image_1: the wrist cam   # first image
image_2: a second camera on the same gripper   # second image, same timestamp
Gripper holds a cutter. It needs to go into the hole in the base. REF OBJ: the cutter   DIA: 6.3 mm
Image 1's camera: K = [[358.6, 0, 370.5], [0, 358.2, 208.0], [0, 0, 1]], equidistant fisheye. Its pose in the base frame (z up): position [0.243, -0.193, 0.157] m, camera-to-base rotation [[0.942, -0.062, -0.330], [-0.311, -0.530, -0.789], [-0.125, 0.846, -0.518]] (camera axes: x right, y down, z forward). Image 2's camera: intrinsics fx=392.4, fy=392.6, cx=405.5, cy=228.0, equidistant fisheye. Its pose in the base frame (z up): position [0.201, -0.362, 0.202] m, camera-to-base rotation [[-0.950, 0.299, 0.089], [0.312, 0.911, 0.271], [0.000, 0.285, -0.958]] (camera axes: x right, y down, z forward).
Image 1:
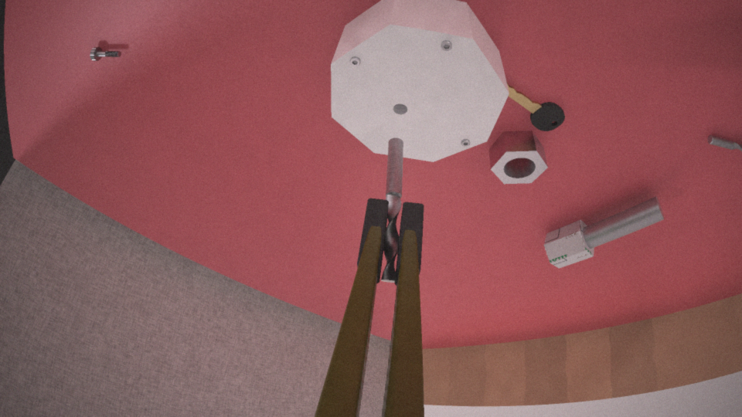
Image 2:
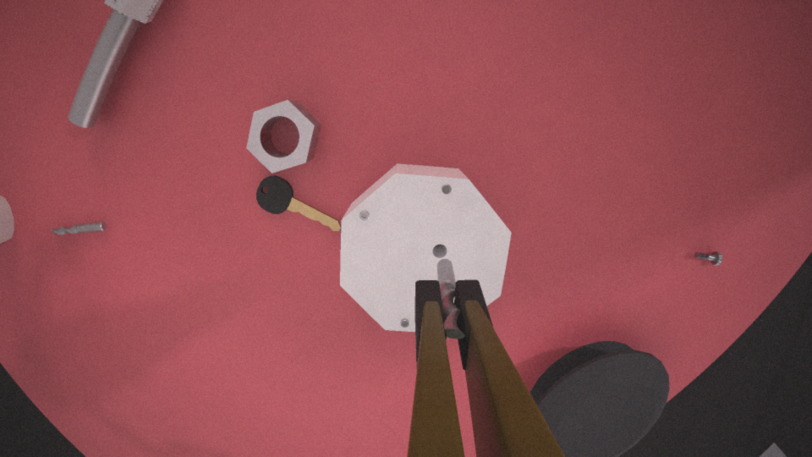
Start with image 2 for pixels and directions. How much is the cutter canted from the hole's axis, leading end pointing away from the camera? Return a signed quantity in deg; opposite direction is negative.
5
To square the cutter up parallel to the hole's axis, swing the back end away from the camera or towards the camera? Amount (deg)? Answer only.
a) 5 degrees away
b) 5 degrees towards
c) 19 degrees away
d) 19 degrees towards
a
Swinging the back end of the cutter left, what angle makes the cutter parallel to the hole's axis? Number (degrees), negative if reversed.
-2
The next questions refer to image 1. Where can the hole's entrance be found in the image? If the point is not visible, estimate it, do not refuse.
[400, 109]
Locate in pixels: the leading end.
[395, 141]
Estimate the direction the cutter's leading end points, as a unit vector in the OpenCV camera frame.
[0.07, -0.89, 0.45]
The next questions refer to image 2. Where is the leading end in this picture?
[444, 265]
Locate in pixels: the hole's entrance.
[439, 251]
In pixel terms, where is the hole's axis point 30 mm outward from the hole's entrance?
[446, 277]
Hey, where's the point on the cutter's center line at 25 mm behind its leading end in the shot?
[447, 287]
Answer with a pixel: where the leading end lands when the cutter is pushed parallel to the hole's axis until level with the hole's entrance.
[440, 249]
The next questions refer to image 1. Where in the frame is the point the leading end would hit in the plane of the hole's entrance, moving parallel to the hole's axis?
[399, 110]
